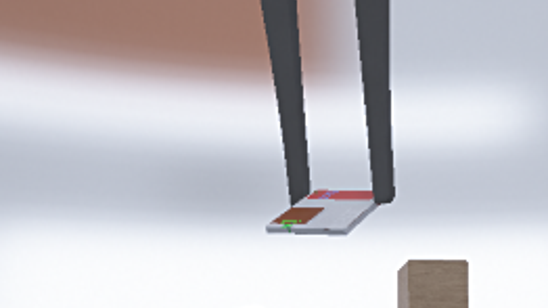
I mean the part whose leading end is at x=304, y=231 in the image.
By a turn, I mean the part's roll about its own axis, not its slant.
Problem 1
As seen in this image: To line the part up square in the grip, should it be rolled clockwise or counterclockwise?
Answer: Counterclockwise

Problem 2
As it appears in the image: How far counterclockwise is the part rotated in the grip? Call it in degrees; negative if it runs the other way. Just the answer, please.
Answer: -12

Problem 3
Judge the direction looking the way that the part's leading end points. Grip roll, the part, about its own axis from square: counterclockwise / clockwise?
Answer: Counterclockwise
